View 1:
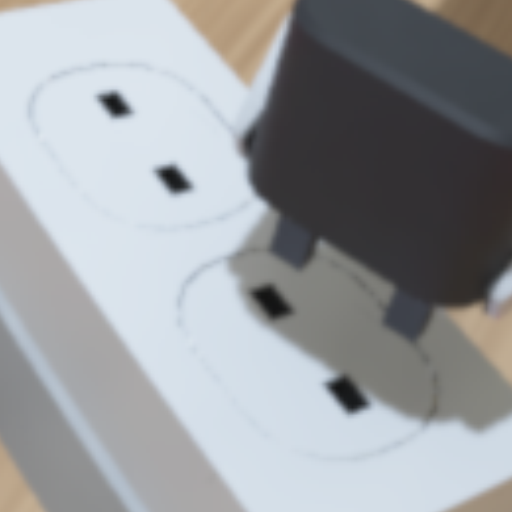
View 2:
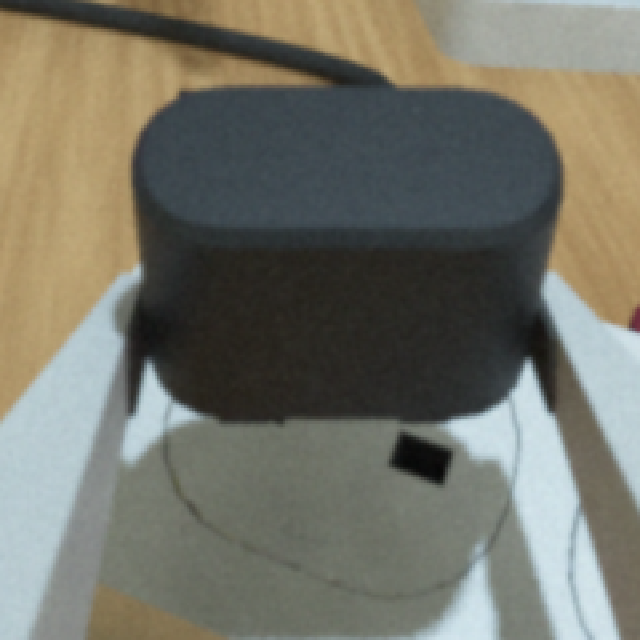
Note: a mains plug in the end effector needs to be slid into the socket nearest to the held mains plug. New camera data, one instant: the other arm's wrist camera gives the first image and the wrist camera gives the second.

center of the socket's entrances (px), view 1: [308, 347]
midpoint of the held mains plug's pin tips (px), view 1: [345, 293]
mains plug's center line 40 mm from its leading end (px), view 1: [417, 100]
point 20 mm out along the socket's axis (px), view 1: [341, 262]
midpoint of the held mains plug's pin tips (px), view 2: [333, 410]
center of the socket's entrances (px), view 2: [341, 428]
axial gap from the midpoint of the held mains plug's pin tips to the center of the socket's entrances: 11 mm
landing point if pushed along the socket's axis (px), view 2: [332, 456]
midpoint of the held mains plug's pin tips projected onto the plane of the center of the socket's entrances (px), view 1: [326, 339]
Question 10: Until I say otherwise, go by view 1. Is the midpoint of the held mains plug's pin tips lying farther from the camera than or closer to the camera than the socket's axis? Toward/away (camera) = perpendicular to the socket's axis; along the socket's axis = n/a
farther
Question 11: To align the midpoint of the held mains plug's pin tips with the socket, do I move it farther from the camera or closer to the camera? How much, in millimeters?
closer, 3 mm
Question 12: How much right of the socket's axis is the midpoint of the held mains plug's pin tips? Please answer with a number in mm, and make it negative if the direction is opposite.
+2
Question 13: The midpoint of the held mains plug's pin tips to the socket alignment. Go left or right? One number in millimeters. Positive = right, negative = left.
-2
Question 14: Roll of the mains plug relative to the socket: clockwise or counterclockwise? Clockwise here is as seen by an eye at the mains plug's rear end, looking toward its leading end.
counterclockwise
